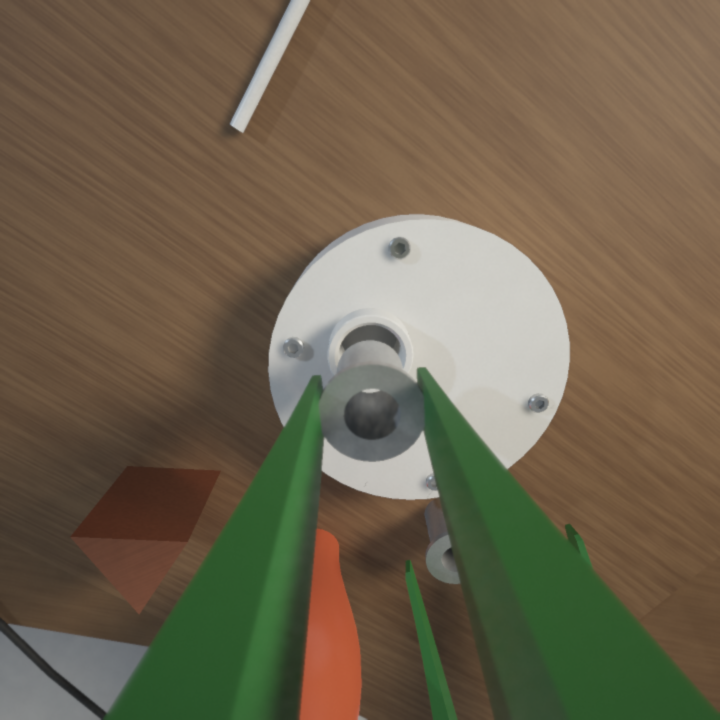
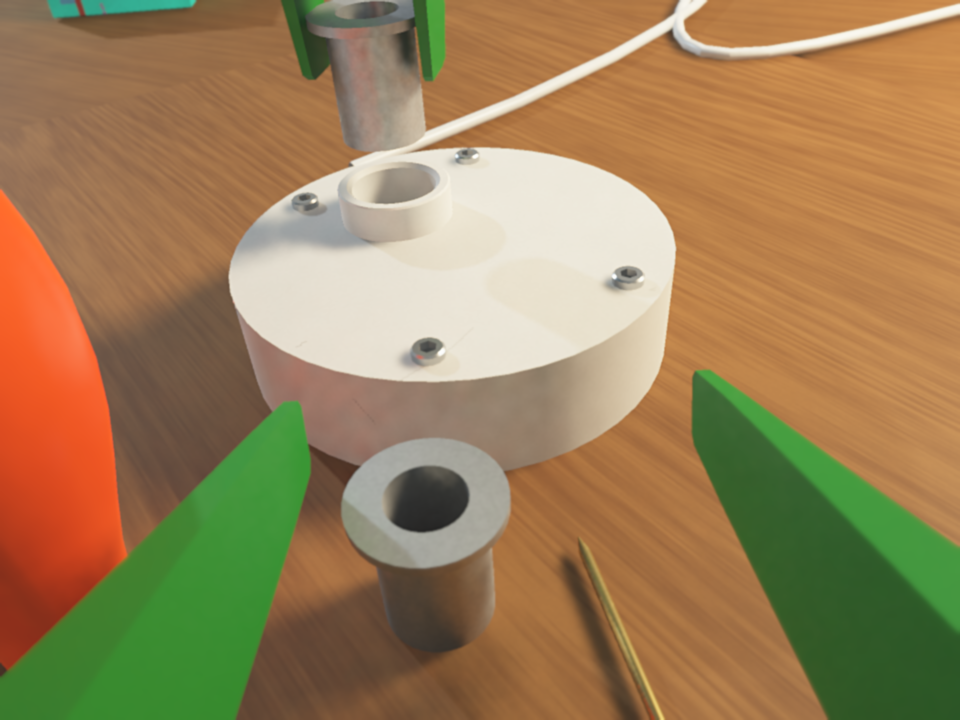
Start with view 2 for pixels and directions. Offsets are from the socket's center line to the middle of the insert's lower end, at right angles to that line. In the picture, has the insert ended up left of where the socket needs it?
Yes
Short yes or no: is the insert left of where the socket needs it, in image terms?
Yes
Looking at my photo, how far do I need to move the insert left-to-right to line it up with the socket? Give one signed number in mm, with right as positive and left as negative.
+0.6 mm
